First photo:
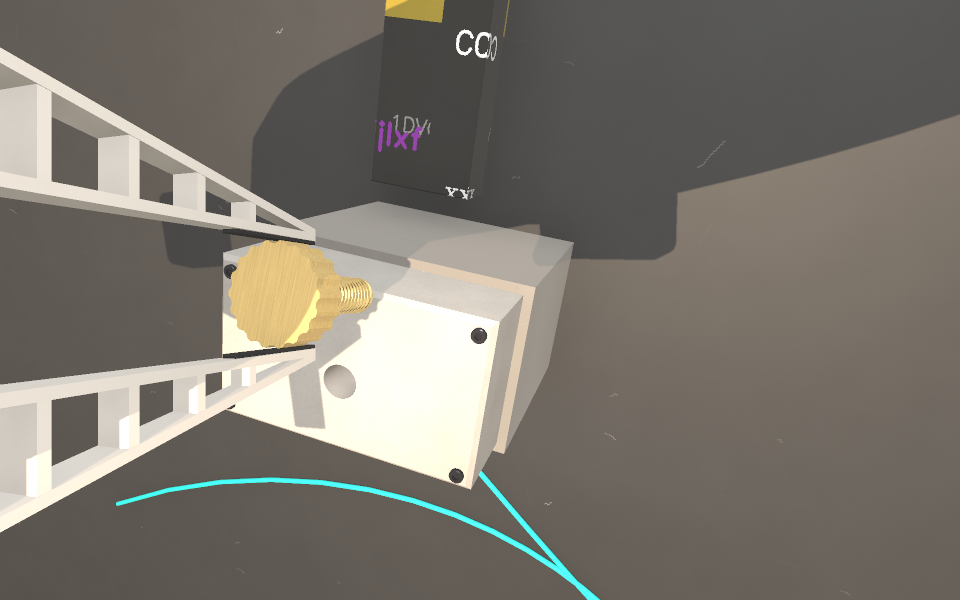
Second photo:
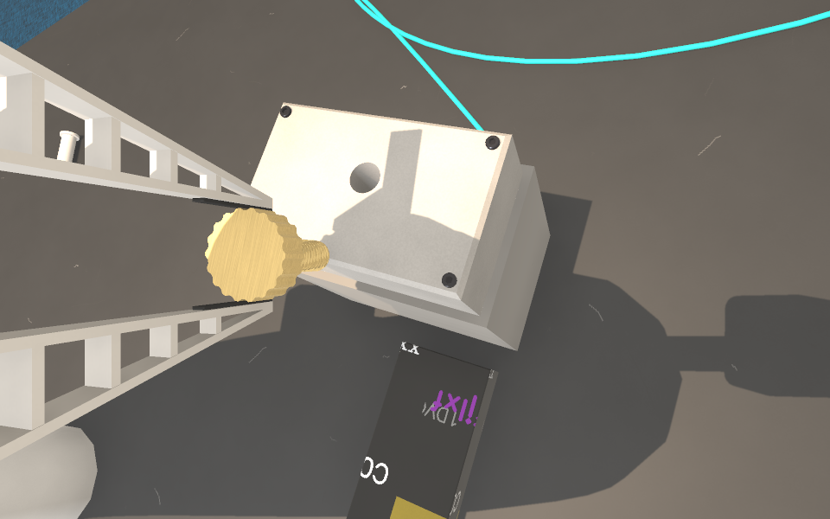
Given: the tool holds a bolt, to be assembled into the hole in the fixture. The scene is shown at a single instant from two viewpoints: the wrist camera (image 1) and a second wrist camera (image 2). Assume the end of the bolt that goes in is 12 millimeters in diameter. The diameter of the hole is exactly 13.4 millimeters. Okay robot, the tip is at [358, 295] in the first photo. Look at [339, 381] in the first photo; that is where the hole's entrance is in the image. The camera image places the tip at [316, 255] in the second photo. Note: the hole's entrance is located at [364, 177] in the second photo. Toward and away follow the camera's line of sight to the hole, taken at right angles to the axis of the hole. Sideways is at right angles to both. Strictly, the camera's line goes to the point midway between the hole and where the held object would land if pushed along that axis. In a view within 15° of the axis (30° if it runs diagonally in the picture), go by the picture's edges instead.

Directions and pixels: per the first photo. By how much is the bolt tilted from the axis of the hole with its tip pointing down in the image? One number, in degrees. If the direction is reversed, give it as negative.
13.5

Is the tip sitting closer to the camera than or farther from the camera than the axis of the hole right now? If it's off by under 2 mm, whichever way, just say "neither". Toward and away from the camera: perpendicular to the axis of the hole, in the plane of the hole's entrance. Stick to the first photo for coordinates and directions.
closer

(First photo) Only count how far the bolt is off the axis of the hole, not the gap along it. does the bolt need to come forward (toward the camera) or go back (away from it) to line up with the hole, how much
back, 29 mm

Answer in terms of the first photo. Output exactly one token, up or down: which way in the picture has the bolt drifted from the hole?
up

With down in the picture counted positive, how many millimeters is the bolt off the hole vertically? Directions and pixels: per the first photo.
-22 mm
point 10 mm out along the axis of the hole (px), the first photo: [324, 393]
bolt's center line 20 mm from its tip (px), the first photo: [324, 294]
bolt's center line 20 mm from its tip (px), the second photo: [287, 255]
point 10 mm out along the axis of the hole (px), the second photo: [354, 166]
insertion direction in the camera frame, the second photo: [0.31, 0.26, 0.91]
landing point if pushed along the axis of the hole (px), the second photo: [321, 258]
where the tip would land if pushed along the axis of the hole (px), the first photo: [363, 292]
